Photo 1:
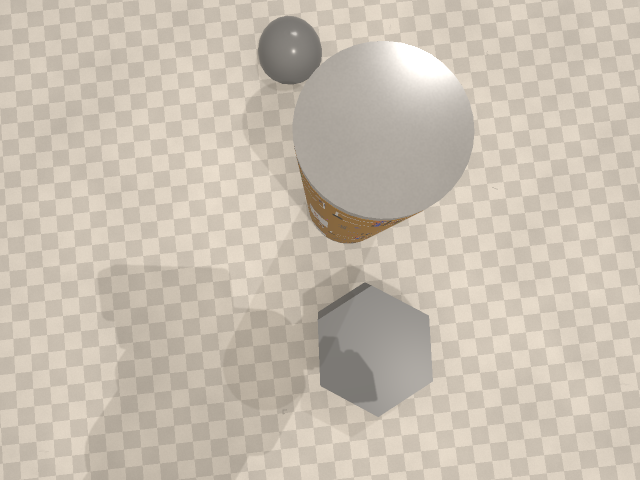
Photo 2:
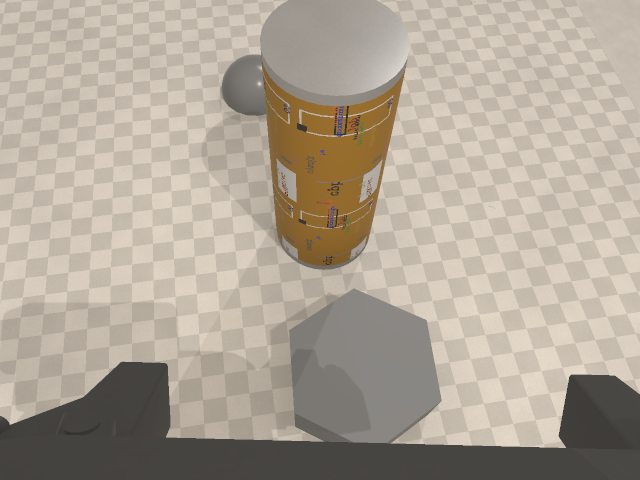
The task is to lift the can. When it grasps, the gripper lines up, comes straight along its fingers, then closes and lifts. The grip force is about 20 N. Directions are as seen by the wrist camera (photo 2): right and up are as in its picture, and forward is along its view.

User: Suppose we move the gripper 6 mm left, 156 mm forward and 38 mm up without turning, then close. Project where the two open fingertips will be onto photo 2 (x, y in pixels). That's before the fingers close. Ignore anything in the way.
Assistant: (250, 213) and (398, 218)

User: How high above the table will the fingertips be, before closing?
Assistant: 58 mm

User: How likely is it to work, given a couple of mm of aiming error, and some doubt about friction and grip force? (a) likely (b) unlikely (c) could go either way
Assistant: b

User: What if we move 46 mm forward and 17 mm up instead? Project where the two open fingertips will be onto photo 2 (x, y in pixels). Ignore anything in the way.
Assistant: (219, 276) and (483, 284)

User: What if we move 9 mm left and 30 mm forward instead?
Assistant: (166, 357) and (465, 366)

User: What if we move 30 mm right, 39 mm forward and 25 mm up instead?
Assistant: (337, 247) and (615, 255)

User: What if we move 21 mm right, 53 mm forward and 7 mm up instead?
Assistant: (304, 314) and (556, 322)

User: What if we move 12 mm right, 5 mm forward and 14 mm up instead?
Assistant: (246, 311) and (620, 322)

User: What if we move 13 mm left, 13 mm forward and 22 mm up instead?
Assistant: (119, 262) and (464, 272)

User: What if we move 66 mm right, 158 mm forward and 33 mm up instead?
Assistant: (407, 225) and (554, 230)
